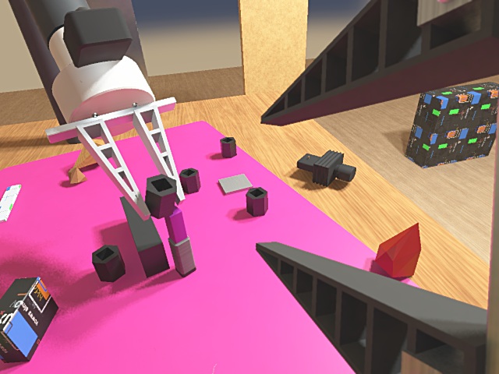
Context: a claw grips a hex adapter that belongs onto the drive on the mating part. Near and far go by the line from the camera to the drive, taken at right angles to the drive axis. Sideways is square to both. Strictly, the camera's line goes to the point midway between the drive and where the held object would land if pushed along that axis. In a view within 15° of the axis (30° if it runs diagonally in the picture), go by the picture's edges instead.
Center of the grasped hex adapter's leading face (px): [158, 207]
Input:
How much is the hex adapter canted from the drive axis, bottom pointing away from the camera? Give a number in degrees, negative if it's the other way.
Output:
13
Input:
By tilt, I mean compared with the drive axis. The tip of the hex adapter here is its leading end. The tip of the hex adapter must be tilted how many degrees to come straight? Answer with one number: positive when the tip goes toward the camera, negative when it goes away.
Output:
+13°
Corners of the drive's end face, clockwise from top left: [163, 210], [174, 205], [180, 210], [169, 215]
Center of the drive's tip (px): [172, 210]
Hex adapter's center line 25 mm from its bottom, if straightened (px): [152, 183]
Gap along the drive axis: 5.2 mm
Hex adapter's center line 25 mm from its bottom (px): [161, 186]
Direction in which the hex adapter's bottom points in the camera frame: [-0.28, 0.73, 0.62]
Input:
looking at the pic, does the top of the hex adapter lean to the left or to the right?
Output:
right
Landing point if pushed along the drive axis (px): [160, 212]
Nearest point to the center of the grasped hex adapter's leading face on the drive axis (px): [170, 205]
